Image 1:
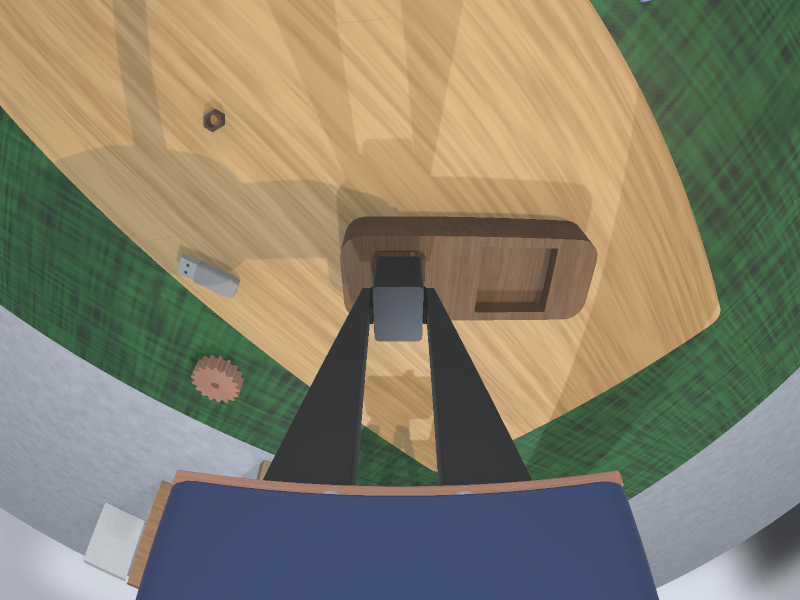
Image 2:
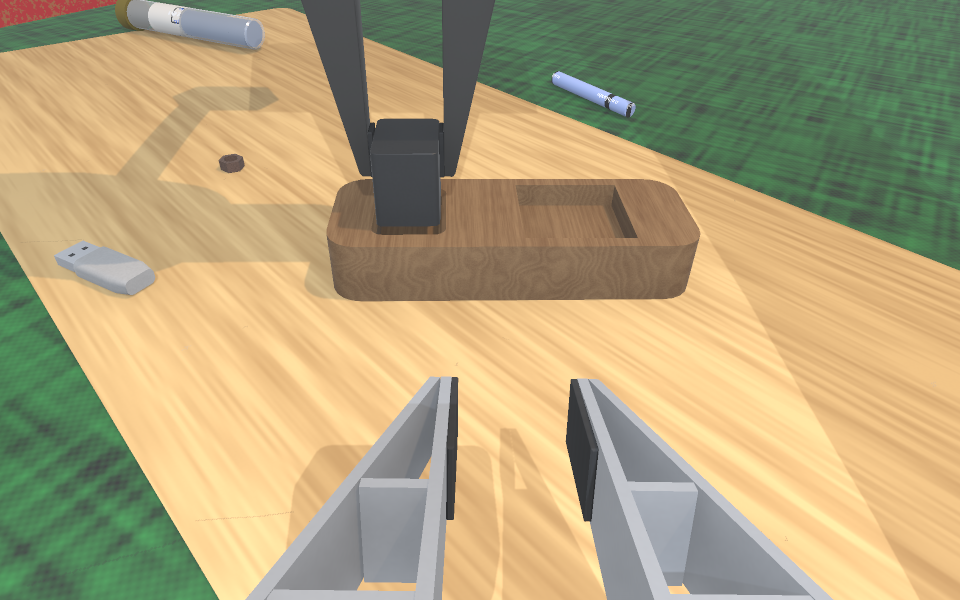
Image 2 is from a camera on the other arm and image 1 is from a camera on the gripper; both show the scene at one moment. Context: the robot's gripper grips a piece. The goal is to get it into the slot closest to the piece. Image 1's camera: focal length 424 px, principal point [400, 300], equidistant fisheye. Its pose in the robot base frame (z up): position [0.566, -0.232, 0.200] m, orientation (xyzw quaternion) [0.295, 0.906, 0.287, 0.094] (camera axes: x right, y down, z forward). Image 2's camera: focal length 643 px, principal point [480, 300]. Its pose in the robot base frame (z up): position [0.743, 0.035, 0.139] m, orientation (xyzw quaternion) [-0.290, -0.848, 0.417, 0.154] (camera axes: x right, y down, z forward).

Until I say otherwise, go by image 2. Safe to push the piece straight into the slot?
Yes. It's lined up and straight, so slide it straight in.

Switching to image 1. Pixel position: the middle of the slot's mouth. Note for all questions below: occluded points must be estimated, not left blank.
[398, 280]

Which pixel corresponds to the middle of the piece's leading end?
[398, 283]

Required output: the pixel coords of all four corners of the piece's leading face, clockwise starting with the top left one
[375, 256], [421, 256], [420, 307], [377, 307]

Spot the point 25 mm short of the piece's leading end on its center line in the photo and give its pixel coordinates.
[398, 313]

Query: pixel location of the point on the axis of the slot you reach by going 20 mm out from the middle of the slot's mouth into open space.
[398, 304]

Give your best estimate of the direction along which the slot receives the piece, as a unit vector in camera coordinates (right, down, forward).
[0.00, -0.58, 0.82]

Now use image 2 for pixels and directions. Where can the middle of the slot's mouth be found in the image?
[410, 210]

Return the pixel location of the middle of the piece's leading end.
[410, 205]

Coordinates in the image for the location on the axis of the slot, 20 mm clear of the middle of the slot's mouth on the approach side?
[407, 158]

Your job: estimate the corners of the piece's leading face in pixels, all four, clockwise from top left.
[383, 186], [440, 186], [440, 226], [376, 226]

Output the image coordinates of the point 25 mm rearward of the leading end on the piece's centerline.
[406, 139]

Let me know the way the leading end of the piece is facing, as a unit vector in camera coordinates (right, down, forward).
[-0.02, 0.80, 0.60]

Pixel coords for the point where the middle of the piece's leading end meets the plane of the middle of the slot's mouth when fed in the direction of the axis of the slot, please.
[410, 210]

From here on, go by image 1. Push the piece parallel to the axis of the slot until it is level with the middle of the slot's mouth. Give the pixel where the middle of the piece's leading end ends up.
[398, 280]
